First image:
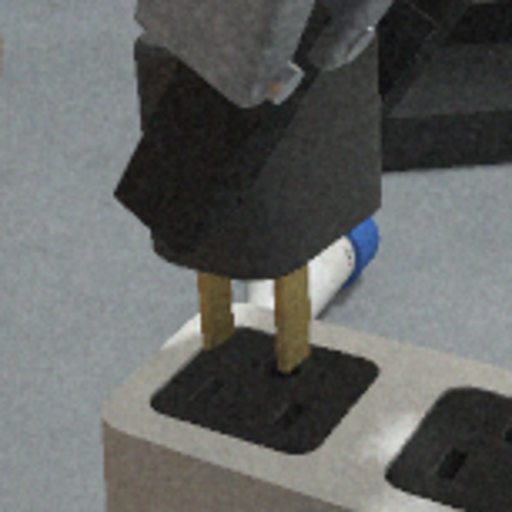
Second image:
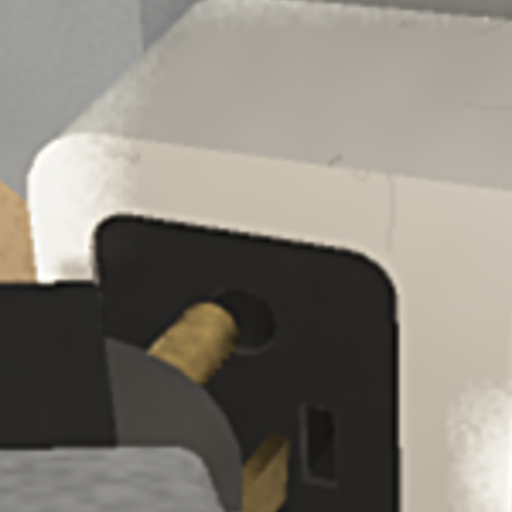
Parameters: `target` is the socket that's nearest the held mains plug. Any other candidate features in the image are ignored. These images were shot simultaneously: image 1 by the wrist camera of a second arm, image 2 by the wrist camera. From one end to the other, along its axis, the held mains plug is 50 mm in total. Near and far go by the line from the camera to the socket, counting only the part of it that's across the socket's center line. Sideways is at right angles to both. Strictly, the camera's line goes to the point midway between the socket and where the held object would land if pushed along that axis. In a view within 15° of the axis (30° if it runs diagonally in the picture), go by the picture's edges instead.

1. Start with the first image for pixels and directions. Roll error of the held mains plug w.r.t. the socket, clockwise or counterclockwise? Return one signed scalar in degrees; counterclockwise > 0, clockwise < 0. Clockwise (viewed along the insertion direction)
-6
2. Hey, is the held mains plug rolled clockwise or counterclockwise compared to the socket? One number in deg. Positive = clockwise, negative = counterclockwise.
+6
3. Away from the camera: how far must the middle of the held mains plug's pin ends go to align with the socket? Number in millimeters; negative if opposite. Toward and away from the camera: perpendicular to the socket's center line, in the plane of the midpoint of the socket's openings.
-3.2
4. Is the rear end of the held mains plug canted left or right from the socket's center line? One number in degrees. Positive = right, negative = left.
-4
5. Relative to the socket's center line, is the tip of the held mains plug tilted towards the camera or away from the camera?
towards
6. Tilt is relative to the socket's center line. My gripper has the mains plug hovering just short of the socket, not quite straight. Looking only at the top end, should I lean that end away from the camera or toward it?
Toward the camera.
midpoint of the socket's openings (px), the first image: (264, 385)
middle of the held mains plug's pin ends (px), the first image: (274, 338)
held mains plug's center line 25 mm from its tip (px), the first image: (265, 185)
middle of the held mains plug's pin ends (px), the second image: (211, 386)
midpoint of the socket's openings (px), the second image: (244, 381)
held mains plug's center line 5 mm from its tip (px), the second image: (181, 420)
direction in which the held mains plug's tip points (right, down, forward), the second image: [0.54, -0.45, 0.71]
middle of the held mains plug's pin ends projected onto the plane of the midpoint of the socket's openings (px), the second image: (240, 345)
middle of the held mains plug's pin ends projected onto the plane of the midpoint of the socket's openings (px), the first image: (274, 374)
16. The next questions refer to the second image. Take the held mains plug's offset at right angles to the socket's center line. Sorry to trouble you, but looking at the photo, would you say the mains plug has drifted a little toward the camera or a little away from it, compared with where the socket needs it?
toward
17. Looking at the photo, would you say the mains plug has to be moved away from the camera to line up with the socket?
Yes
